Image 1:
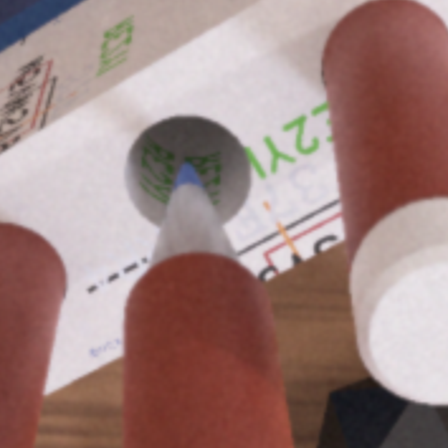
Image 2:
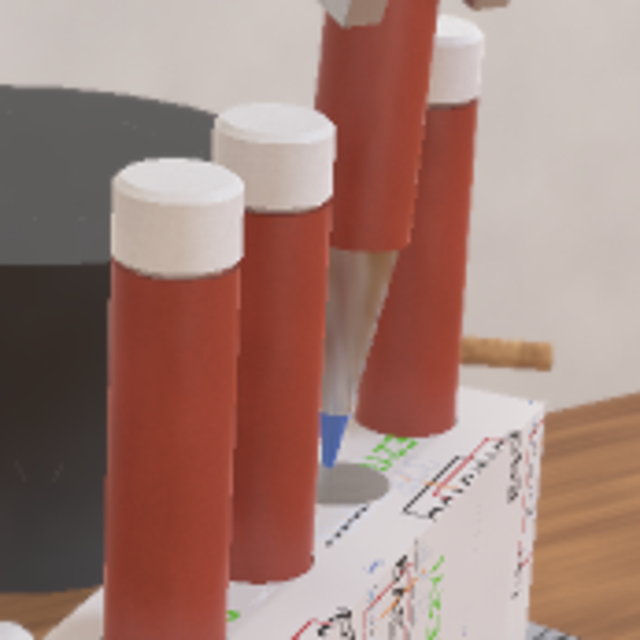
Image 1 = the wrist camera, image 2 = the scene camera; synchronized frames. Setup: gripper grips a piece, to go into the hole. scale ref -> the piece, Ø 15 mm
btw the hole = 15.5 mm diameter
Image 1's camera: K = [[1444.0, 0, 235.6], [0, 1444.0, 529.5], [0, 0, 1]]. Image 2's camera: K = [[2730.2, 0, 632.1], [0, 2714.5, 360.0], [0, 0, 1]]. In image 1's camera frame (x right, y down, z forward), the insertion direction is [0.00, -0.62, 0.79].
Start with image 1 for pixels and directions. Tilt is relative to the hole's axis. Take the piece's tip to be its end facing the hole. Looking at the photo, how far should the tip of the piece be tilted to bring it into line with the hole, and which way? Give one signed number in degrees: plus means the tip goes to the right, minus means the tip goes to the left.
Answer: 4°

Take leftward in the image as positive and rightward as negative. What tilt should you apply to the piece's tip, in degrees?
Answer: -4°

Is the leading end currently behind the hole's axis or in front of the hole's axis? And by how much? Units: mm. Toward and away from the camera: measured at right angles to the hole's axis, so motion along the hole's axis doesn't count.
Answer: in front, 1.8 mm

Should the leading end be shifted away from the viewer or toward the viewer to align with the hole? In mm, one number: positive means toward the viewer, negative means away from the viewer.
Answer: -1.8

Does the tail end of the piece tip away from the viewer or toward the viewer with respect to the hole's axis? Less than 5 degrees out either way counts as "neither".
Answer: neither

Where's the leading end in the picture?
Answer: (186, 169)

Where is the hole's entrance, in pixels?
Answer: (188, 176)

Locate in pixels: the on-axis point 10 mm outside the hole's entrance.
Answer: (185, 213)

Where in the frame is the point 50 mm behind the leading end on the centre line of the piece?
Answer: (204, 403)

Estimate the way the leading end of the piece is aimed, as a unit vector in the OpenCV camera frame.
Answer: [-0.06, -0.63, 0.78]

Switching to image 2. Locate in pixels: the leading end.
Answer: (328, 466)

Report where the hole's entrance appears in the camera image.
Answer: (335, 483)

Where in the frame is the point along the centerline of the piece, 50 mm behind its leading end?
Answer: (367, 128)

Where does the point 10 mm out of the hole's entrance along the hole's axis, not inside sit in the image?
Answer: (339, 418)

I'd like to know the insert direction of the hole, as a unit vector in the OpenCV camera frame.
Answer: [-0.09, 0.93, 0.36]

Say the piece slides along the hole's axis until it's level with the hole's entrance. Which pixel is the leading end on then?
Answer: (327, 478)

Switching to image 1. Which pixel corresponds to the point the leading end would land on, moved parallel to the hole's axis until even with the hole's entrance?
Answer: (187, 162)

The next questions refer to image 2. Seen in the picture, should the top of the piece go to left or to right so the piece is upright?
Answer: left

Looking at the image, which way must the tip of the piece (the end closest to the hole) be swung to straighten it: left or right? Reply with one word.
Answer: right

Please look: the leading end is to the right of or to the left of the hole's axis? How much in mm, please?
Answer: left, 1.2 mm

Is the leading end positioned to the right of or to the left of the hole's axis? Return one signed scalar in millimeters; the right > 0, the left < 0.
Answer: -1.2

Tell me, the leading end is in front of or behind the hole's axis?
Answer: behind

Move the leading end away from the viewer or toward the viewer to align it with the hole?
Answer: toward
